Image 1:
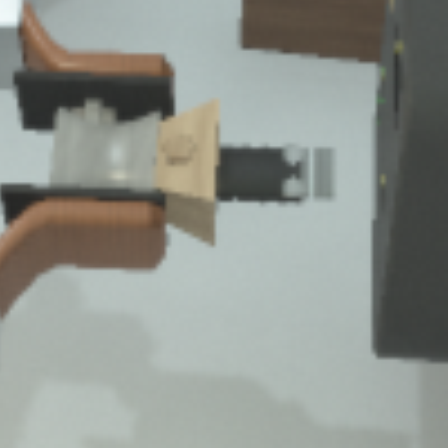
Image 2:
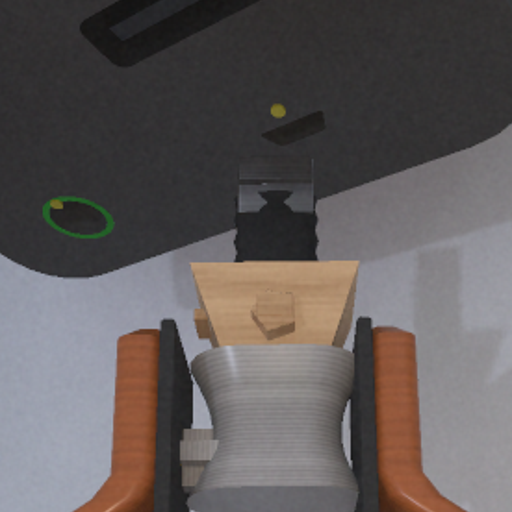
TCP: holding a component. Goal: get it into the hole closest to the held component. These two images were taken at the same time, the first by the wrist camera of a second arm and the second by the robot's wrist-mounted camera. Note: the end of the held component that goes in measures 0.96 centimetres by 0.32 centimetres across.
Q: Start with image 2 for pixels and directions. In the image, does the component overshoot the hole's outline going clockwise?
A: Yes.
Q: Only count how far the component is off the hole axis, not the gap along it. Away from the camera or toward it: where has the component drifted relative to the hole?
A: Toward it
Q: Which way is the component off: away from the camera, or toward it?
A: toward
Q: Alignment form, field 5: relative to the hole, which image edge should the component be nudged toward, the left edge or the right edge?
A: Right edge
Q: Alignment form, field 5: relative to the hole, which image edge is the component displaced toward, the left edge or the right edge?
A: Left edge
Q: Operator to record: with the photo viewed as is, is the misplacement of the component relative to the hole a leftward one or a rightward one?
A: Leftward
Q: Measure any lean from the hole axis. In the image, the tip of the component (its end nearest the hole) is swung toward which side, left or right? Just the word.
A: left
